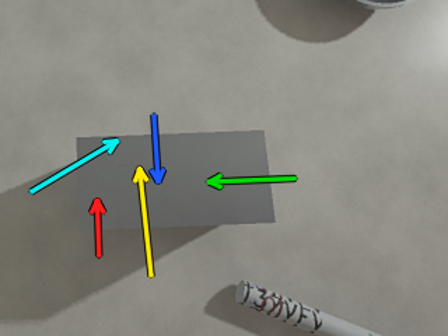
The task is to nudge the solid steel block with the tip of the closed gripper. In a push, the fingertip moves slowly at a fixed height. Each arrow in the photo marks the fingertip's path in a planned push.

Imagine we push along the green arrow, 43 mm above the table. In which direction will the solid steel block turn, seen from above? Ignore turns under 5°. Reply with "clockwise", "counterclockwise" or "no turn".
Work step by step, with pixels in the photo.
The push goes from (295, 178) to (209, 181).
In the photo, it goes mostly left.
The center of mass is at (163, 184).
The push's line passes through the center of mass.
Pushing left, through the center of mass, slides it with almost no turn.
Answer: no turn
